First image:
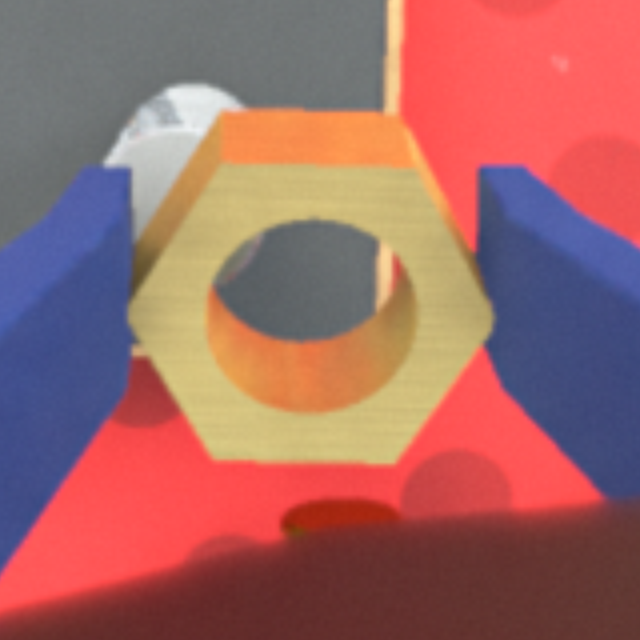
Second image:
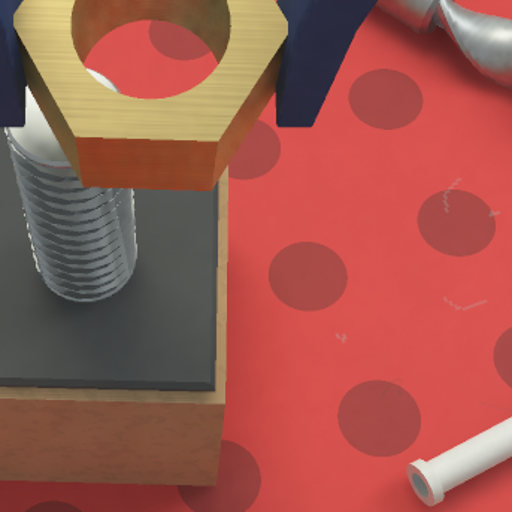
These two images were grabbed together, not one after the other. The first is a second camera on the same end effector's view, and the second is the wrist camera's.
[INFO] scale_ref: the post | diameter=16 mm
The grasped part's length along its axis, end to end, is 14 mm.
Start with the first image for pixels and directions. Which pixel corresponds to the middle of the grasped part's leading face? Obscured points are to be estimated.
[304, 253]
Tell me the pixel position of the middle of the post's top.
[179, 212]
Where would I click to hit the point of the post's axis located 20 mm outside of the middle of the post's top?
[169, 253]
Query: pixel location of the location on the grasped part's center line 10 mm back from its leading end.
[309, 300]
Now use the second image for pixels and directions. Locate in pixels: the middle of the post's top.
[65, 112]
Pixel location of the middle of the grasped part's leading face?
[150, 86]
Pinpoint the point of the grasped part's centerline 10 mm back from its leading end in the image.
[150, 41]
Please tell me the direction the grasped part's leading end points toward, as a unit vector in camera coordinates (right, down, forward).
[0.00, 0.15, 0.99]
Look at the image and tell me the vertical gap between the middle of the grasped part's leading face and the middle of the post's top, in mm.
7.7 mm
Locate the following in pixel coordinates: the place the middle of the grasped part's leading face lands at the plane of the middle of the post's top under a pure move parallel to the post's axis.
[152, 127]
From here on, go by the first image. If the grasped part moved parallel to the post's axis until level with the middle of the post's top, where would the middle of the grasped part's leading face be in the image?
[302, 237]
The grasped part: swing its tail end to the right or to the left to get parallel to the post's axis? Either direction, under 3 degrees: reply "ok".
ok
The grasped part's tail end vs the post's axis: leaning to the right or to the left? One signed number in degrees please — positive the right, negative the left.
1
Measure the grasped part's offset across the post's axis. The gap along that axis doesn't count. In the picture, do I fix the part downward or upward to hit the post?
Fix it upward in the picture.
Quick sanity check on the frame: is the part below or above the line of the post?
Below
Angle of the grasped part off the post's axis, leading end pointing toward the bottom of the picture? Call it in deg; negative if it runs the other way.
-12
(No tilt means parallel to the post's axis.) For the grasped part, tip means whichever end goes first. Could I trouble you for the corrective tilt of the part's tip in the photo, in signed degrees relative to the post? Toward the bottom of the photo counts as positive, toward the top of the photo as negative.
+12°
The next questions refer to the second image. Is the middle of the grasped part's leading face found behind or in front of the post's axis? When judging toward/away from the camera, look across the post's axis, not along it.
In front
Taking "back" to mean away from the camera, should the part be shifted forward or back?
back
